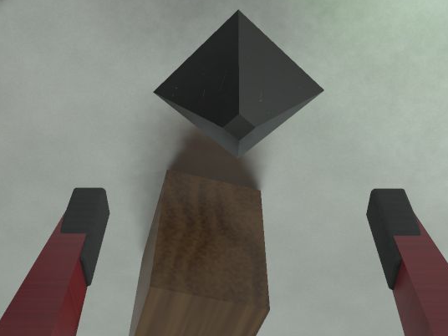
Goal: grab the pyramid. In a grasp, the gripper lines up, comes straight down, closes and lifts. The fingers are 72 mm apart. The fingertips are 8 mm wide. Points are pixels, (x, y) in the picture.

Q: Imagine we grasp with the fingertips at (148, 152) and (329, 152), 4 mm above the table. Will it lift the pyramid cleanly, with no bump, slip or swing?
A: No
